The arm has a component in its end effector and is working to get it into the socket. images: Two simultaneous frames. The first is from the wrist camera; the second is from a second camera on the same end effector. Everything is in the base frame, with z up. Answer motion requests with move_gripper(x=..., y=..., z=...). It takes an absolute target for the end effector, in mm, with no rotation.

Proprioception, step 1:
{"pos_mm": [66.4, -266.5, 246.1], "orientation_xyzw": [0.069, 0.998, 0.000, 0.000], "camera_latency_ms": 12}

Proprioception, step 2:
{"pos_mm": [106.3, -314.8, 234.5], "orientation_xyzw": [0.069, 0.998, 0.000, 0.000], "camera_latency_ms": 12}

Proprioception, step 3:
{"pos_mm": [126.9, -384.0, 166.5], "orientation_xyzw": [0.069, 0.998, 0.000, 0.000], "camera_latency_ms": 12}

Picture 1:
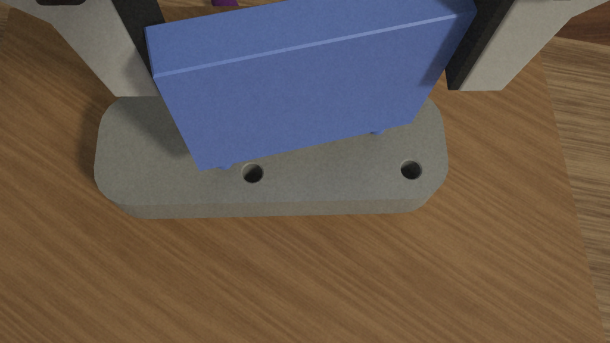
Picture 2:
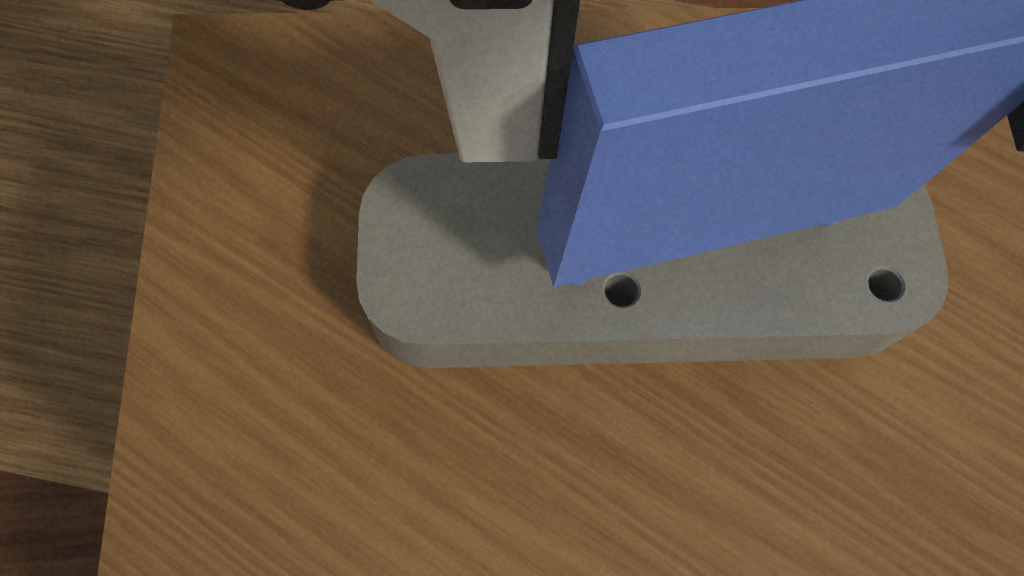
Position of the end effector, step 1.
[66.4, -266.5, 246.1]

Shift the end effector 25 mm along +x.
move_gripper(x=151.9, y=-384.0, z=166.5)

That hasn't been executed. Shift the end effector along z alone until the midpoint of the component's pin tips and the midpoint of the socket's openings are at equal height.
move_gripper(x=126.9, y=-384.0, z=165.9)
